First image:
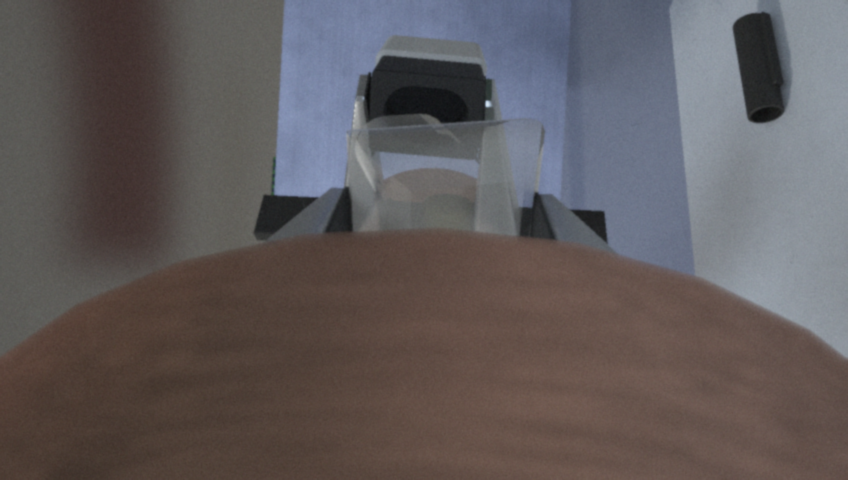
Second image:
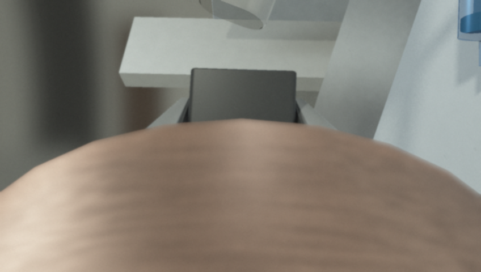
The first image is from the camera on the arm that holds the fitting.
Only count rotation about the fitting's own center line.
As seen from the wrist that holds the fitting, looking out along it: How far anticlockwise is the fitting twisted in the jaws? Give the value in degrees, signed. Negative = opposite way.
-0.2
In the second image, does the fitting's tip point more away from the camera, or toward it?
Toward
